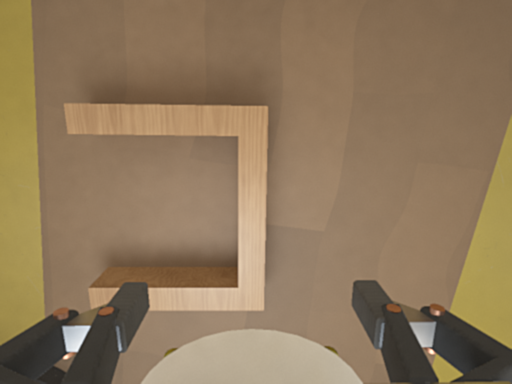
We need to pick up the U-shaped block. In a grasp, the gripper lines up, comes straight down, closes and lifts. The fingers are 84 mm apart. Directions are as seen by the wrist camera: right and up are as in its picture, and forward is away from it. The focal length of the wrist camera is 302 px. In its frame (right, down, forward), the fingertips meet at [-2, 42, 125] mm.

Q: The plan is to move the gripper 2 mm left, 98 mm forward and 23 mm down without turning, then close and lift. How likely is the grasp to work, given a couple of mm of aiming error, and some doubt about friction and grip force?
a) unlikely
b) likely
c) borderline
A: a
